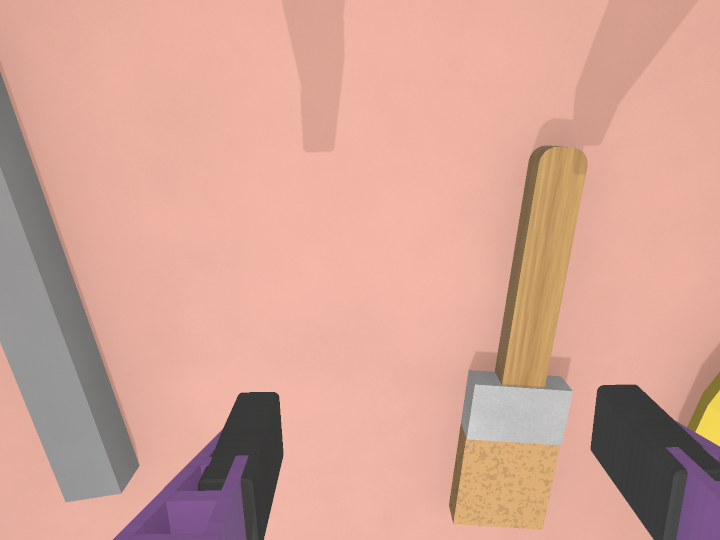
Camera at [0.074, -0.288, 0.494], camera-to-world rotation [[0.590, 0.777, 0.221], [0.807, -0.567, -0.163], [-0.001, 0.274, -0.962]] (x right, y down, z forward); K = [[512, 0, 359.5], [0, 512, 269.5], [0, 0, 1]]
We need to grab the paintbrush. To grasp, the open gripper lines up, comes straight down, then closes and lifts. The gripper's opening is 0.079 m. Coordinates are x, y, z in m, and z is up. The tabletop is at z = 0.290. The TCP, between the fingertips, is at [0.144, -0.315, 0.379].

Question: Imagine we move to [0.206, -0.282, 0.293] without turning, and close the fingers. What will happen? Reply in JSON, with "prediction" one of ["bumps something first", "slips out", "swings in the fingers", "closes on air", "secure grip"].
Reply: {"prediction": "secure grip"}

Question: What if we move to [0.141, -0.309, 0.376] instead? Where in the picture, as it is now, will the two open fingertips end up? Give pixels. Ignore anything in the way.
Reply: [294, 398] and [603, 391]
